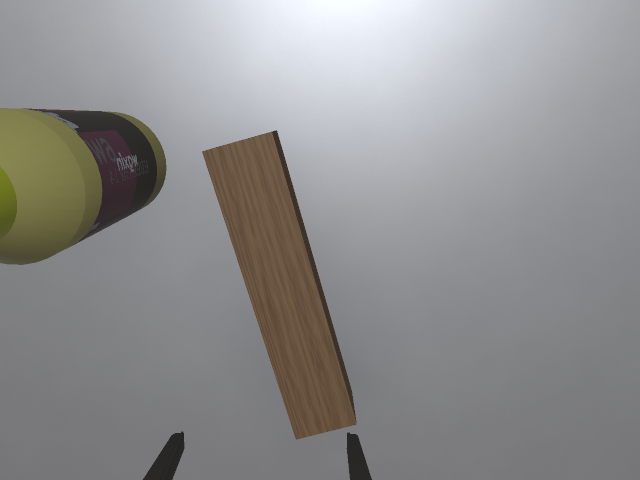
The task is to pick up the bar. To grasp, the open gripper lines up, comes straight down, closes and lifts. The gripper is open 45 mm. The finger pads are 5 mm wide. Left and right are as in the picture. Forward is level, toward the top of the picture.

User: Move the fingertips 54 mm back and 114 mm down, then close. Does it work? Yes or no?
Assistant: No
